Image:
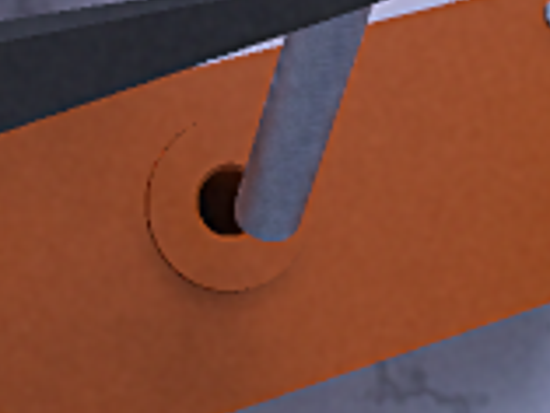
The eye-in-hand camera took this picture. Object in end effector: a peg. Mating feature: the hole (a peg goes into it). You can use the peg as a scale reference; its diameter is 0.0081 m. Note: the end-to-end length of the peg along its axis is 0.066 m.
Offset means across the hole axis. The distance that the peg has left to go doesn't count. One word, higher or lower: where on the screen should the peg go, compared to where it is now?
higher
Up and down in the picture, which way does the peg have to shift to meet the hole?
Up
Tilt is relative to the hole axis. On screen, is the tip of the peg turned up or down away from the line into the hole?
down
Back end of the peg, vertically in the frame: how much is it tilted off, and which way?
33.2°, up
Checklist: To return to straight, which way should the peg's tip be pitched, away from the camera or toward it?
The tip should be pitched 9.6° away from the camera.
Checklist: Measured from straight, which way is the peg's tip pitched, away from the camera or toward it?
The tip is pitched 9.6° toward the camera.
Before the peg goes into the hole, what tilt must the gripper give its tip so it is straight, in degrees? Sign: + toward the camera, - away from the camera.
-9.6°
